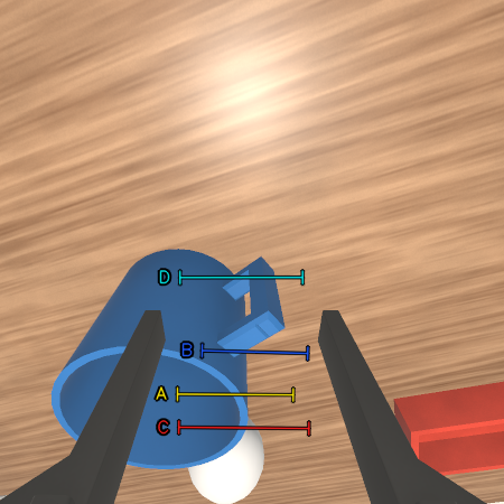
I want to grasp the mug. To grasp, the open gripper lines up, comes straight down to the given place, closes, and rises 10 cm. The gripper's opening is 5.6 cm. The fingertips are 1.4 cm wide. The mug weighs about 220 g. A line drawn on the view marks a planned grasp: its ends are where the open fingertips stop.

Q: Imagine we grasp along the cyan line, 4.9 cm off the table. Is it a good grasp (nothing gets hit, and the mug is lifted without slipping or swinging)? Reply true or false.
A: false
